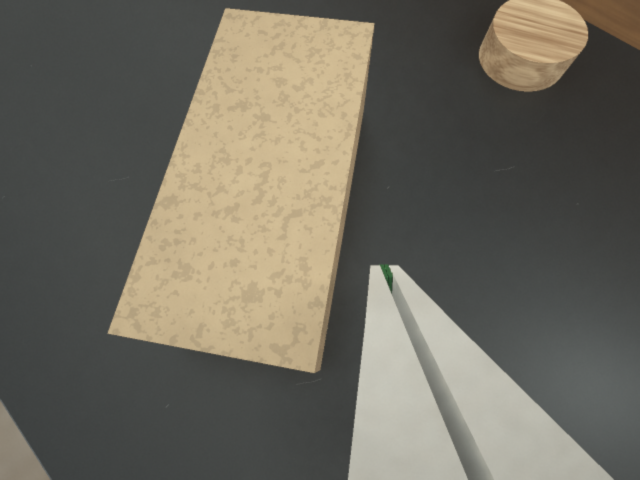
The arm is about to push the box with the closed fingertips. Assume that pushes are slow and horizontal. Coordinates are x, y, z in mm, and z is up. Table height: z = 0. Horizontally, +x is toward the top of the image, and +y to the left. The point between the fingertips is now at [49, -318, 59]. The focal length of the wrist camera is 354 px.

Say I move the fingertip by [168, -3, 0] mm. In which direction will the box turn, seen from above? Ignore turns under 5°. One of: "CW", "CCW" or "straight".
straight

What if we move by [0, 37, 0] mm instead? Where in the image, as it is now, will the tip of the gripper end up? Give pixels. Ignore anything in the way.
[307, 274]

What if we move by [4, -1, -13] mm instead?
[382, 271]

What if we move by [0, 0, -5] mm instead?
[382, 275]

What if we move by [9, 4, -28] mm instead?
[367, 270]

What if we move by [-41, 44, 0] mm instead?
[289, 362]

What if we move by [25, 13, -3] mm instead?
[353, 227]

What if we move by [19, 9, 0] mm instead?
[363, 237]
